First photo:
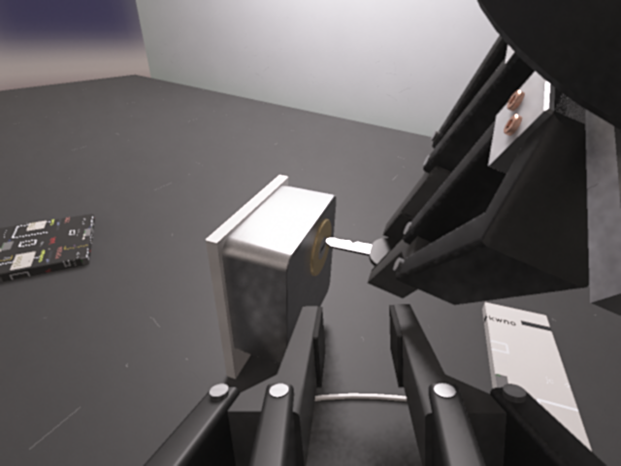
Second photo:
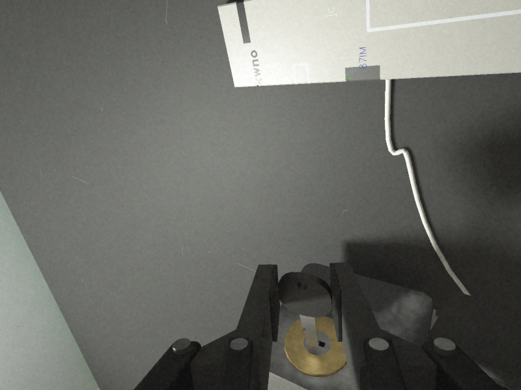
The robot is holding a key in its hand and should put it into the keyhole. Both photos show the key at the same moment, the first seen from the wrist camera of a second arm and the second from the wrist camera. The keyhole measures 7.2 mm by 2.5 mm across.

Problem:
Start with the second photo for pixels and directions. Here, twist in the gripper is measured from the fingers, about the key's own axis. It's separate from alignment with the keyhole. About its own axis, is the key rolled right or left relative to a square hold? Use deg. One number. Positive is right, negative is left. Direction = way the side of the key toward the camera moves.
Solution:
-17
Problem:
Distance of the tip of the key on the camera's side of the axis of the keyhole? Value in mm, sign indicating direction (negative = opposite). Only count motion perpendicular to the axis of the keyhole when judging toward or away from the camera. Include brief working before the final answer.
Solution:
The second photo: tip at (312, 347), keyhole at (317, 342)
The first photo: tip at (326, 241), keyhole at (322, 247)
Let g be the gap along the axis, d the offset away from the second photo's camera, and s the offset to the right in the second photo
s ≈ -2.5 mm
In the second photo it looks -1.9 mm out along the axis: 0.56 g + 0.83 d + 0.01 s = -1.9
In the first photo it looks 1.3 mm out along the axis: 0.97 g + 0.21 d - 0.11 s = 1.3
Solving: g = 1.8 mm, d = -3.5 mm
=> 3.5
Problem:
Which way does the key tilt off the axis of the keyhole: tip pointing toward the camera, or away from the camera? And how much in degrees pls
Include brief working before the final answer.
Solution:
If it were straight, the key would be seen about 33° from end-on
It's seen about 34° from end-on
Its tail end leans 34 - 33 = 1° away from the camera, so its tip points toward the camera
=> toward, 1 deg
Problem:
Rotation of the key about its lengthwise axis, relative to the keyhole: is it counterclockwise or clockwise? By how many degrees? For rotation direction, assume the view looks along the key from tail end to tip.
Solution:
counterclockwise, 8 deg
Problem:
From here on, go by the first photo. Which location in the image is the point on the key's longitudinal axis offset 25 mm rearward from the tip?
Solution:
(374, 251)
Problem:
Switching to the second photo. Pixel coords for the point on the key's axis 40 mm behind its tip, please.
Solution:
(303, 284)
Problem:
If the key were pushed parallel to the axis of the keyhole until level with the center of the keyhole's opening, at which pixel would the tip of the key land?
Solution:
(312, 349)
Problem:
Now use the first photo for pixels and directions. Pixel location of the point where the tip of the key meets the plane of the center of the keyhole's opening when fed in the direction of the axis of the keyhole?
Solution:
(323, 240)
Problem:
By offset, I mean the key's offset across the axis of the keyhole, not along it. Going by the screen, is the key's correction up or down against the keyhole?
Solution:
The correction is down on the screen.
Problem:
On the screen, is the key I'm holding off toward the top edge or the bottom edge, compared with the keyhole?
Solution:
top
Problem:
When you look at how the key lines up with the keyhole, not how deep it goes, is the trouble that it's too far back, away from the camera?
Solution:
No
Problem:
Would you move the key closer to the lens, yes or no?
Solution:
No
